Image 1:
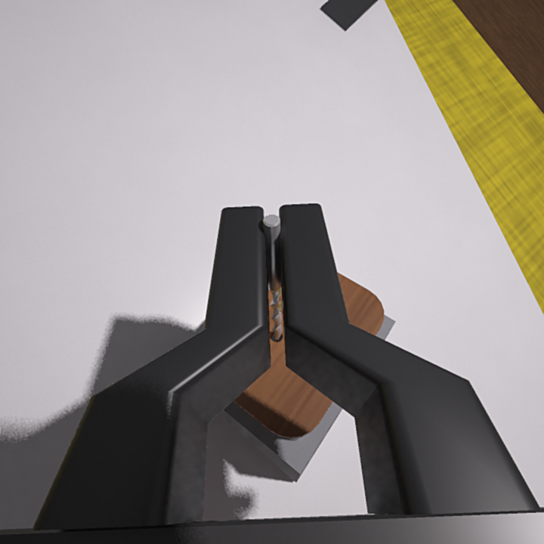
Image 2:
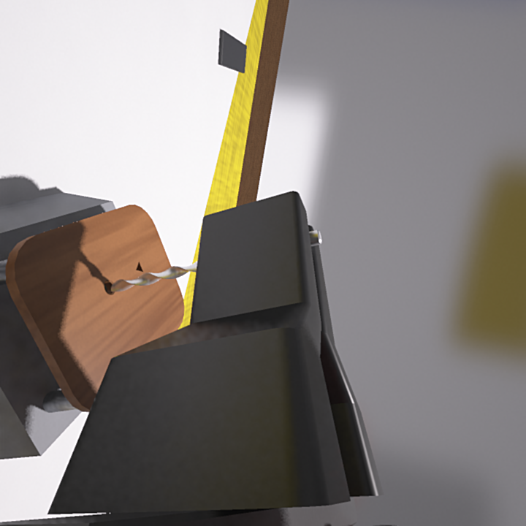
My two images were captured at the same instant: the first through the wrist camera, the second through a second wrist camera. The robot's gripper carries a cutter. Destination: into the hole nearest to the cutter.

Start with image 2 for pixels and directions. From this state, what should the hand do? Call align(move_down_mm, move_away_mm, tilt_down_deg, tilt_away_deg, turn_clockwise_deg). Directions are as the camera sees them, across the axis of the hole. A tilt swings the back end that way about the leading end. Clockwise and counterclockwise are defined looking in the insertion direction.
align(-0.1, -0.1, 0, 0, 0)
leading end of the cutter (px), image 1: [277, 335]
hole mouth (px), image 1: [276, 336]
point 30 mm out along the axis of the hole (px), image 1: [274, 290]
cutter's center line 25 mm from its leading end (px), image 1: [275, 297]
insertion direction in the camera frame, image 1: [0.03, 0.55, 0.84]
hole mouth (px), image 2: [109, 287]
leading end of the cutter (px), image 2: [113, 286]
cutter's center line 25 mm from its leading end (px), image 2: [196, 266]
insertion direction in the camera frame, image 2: [-0.94, 0.22, 0.27]
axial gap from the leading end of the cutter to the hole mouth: 1 mm
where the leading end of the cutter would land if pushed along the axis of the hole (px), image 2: [110, 287]
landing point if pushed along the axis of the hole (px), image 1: [277, 336]
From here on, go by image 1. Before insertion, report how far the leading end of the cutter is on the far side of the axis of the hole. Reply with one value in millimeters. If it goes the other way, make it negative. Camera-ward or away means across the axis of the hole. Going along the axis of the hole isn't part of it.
0
